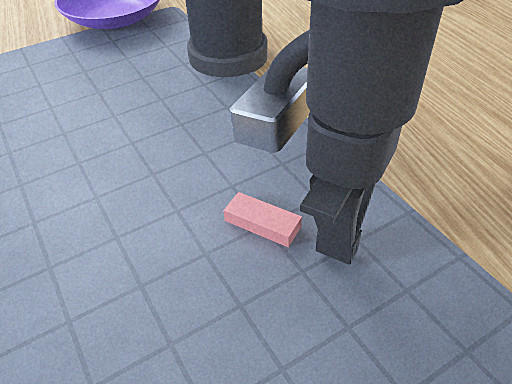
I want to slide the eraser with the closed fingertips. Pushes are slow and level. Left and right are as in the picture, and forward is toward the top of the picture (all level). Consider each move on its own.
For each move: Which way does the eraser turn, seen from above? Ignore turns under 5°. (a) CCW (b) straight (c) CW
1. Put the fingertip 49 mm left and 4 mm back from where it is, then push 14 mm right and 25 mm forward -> a
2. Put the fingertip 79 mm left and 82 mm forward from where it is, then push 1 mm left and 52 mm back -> a
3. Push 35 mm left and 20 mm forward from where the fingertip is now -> b
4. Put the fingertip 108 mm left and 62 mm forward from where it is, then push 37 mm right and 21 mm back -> b
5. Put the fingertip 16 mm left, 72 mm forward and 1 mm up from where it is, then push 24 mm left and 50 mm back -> c
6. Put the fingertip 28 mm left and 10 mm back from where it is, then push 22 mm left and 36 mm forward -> a
